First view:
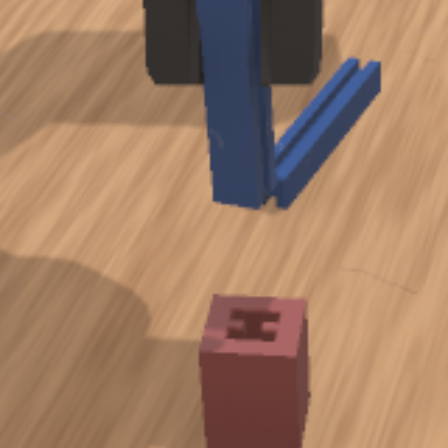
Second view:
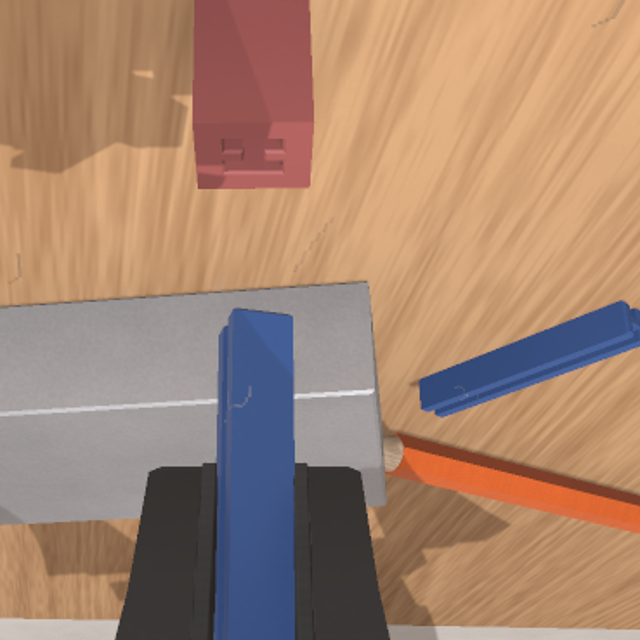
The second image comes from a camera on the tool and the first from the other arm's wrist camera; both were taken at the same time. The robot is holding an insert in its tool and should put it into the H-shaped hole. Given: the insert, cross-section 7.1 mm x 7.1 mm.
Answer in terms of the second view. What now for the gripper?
Turn the insert 15° anticlockwise, as seen from its tail end. Then push it straight in.
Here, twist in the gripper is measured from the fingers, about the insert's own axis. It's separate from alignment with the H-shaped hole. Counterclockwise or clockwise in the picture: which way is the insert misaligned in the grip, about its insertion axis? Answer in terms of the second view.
clockwise
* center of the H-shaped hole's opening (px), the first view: [253, 324]
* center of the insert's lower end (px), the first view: [245, 195]
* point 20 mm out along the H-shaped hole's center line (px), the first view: [246, 215]
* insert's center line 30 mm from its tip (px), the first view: [231, 10]
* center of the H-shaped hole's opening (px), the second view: [253, 156]
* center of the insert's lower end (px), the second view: [255, 322]
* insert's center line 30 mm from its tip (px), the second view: [254, 575]
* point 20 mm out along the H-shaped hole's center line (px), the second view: [255, 297]
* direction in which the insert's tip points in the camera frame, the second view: [0.00, -0.89, 0.45]
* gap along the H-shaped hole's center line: 23.3 mm
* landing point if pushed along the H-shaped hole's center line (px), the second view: [253, 156]
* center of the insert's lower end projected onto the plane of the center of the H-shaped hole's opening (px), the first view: [253, 324]
